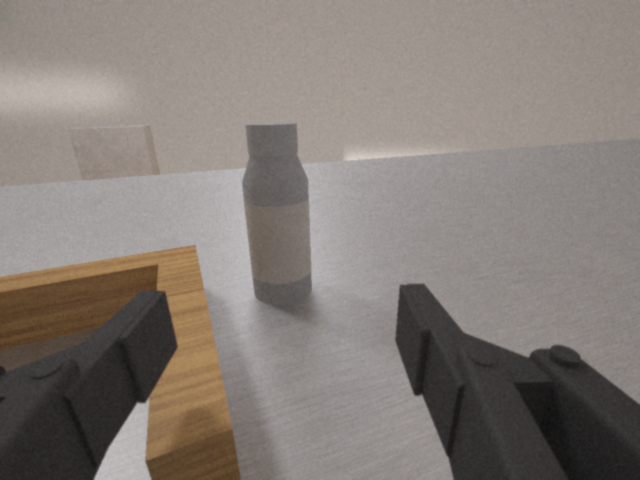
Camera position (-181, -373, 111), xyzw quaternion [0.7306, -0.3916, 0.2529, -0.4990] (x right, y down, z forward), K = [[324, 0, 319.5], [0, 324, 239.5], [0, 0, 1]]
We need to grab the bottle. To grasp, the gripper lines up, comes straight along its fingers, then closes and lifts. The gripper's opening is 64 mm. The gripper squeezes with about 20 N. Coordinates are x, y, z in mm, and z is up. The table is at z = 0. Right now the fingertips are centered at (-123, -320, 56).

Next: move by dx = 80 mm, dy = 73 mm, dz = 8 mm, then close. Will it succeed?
Yes.

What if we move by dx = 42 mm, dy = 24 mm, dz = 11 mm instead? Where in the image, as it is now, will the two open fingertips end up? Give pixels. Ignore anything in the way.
(227, 225) and (383, 222)

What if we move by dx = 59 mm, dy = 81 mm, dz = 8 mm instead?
(181, 204) and (298, 201)
